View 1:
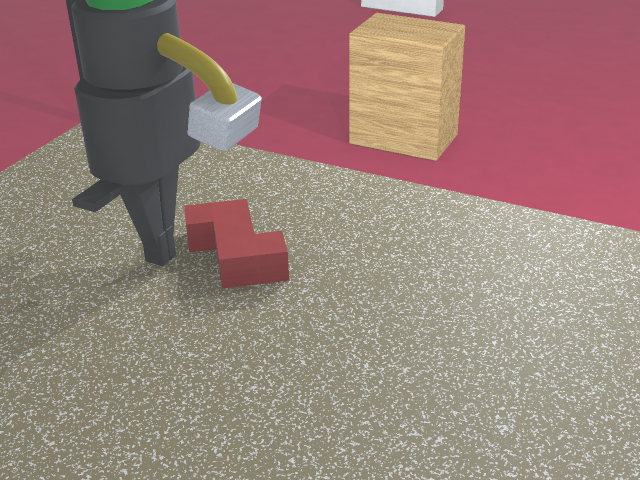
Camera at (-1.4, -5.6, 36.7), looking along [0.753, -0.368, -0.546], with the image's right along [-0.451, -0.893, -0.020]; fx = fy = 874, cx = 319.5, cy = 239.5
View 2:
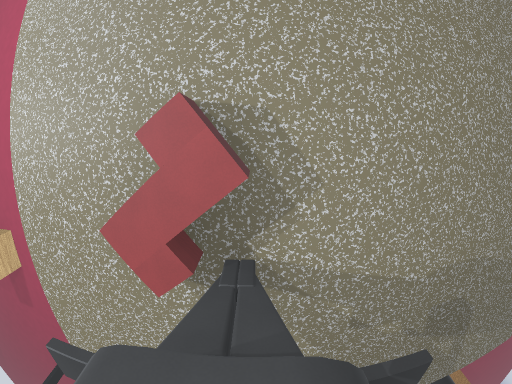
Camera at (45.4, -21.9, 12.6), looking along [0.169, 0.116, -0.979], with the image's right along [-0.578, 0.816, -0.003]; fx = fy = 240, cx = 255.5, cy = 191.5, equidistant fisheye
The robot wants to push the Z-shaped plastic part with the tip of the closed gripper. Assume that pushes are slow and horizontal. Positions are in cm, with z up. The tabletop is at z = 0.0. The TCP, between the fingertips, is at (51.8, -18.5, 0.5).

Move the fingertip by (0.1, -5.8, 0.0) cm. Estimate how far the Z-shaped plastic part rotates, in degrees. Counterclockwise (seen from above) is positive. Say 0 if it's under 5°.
-37

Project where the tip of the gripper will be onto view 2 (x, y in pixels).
(154, 216)

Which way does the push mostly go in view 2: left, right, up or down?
left

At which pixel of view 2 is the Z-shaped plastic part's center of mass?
(171, 201)

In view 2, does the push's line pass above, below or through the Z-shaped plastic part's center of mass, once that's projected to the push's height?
Below it
